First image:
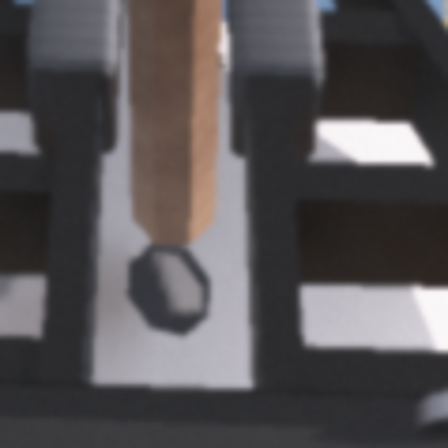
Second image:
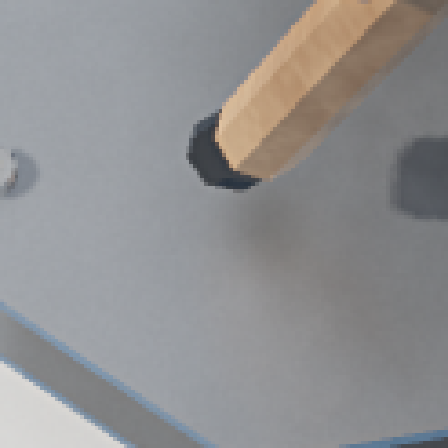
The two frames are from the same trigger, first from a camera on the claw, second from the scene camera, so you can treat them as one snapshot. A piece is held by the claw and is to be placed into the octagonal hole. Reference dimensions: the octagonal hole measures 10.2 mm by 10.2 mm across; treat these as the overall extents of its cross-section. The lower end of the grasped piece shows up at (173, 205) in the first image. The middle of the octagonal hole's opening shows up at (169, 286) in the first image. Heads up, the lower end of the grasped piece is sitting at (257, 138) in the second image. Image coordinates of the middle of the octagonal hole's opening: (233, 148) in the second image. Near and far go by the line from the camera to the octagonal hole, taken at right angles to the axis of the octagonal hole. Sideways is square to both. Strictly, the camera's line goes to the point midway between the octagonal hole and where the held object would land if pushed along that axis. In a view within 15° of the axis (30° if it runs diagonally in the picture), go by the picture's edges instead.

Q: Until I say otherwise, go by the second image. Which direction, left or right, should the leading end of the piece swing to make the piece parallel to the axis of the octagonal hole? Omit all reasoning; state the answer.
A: Right
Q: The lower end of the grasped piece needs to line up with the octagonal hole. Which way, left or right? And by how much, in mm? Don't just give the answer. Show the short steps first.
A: Leading end at (257, 138), octagonal hole at (233, 148)
Gap along the axis ≈ 10.6 mm
Pushed straight in, it lands at (257, 181)
Its miss has a component of 23.7 px right
Scale that way ≈ 8.82 px/mm
Offset = 23.7 / 8.82 = 2.7 mm
Answer: 2.7 mm left
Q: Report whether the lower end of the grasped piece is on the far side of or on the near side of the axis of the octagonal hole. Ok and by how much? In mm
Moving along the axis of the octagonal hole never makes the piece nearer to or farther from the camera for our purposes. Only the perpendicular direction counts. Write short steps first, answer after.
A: The second image: leading end at (257, 138), octagonal hole at (233, 148)
The first image: leading end at (173, 205), octagonal hole at (169, 286)
Let g be the gap along the axis, d the offset away from the second image's camera, and s the offset to the right in the second image
s ≈ 2.7 mm
In the second image it looks 1.1 mm out along the axis: 0.45 g + 0.89 d - 0.01 s = 1.1
In the first image it looks 6.5 mm out along the axis: 0.54 g - 0.59 d - 0.61 s = 6.5
Solving: g = 10.6 mm, d = -4.1 mm
Answer: 4.1 mm to the near side
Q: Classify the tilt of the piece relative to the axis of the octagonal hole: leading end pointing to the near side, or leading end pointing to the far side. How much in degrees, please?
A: 5° to the far side
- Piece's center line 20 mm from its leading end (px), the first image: (173, 101)
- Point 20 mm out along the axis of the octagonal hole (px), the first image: (232, 201)
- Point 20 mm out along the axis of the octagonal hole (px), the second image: (232, 63)
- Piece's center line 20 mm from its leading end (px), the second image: (324, 68)
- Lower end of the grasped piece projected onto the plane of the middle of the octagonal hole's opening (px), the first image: (142, 249)
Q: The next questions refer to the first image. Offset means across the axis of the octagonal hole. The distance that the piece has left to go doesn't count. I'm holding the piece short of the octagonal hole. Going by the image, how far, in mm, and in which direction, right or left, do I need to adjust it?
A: 4.8 mm, right
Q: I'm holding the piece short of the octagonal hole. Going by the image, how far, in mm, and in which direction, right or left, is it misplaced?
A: 4.8 mm, left
